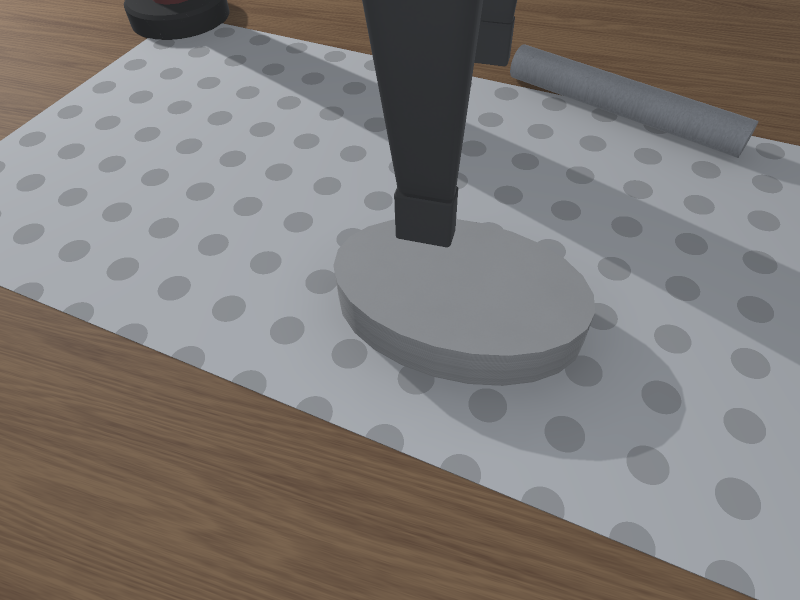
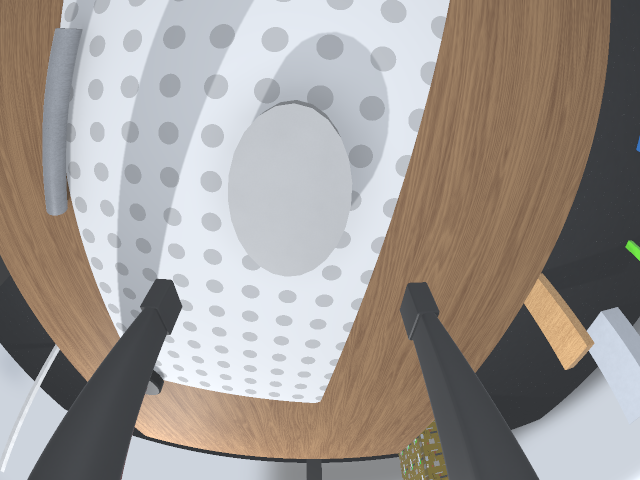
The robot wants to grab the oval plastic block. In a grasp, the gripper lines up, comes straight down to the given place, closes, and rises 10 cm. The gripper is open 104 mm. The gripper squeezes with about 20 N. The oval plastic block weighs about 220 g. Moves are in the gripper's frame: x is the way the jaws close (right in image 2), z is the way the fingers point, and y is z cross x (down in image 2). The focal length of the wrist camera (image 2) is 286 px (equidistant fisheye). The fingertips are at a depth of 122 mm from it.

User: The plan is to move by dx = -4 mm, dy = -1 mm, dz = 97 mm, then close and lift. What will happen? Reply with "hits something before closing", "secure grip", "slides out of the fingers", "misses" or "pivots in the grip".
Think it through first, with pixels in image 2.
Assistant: Open fingertips: [222, 201] and [363, 201]
Their height above the table: 20 mm
Way in: clear.
The fingers overlap it by 6 mm from their tips.
Width at the pads: 86 mm
Once gripped, the pads press on it head-on.
Weight: about 220 g
Center of mass: [290, 194], 2 mm horizontally from the middle of where it's gripped
The pads can hold that.
Answer: secure grip
